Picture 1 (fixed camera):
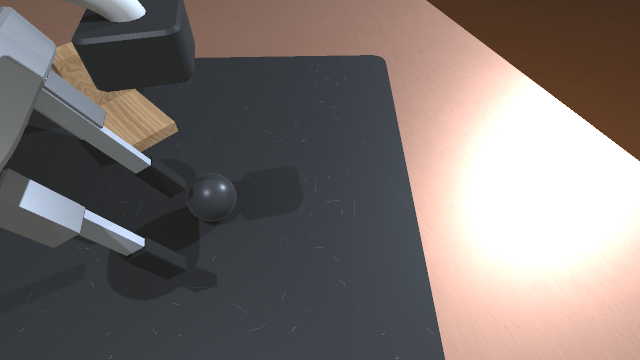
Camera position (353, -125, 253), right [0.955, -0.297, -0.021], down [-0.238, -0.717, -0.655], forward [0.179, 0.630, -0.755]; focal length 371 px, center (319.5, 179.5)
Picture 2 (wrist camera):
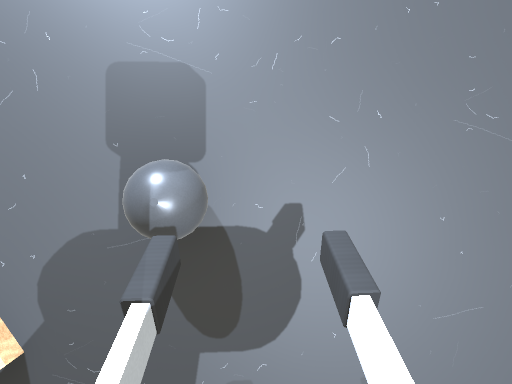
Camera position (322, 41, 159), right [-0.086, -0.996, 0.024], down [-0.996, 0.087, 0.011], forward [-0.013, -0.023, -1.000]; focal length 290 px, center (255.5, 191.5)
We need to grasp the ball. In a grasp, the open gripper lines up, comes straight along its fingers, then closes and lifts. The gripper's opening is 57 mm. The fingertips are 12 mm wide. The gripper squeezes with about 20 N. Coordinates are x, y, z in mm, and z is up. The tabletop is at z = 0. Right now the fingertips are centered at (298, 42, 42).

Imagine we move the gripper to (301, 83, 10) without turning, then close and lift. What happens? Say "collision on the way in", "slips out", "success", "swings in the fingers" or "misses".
slips out
